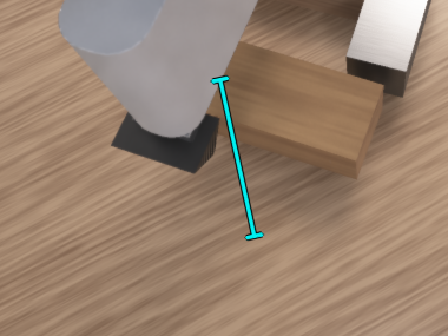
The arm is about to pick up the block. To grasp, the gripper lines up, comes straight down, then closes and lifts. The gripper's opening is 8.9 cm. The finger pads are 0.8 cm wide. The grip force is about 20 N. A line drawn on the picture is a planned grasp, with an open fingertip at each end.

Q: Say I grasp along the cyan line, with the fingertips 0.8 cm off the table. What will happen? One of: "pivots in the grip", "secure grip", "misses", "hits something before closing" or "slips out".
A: slips out
